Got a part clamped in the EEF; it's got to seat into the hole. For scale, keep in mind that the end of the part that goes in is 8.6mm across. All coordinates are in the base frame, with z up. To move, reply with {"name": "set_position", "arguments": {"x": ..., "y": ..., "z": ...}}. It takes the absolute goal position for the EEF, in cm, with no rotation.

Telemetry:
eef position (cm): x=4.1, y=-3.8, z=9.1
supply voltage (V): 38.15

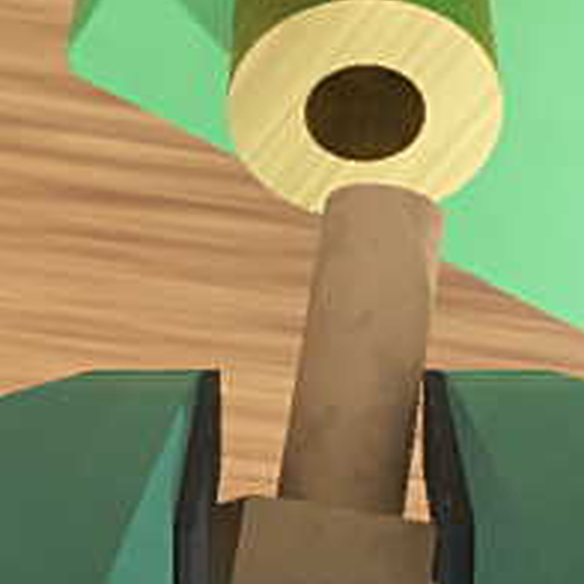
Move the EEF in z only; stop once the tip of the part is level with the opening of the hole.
{"name": "set_position", "arguments": {"x": 4.1, "y": -3.8, "z": 7.9}}
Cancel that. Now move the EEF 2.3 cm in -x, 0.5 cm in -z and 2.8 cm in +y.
{"name": "set_position", "arguments": {"x": 1.8, "y": -1.0, "z": 8.6}}
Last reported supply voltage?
38.15 V
